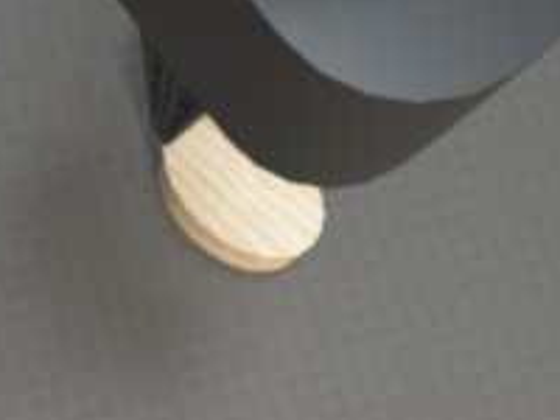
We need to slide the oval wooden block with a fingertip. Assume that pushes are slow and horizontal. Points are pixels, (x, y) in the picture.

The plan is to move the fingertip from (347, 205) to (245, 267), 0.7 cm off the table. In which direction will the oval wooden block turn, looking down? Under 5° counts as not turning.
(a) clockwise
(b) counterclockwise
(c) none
a
